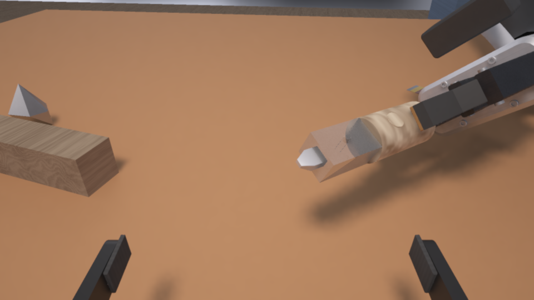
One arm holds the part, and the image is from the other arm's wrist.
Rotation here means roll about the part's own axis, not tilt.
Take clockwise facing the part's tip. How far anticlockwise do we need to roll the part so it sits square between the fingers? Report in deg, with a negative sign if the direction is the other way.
-19

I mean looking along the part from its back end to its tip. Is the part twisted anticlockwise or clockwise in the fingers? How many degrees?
Clockwise, 19°

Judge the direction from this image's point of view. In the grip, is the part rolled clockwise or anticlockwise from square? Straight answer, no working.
Anticlockwise

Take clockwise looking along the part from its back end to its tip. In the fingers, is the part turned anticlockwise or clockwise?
Clockwise
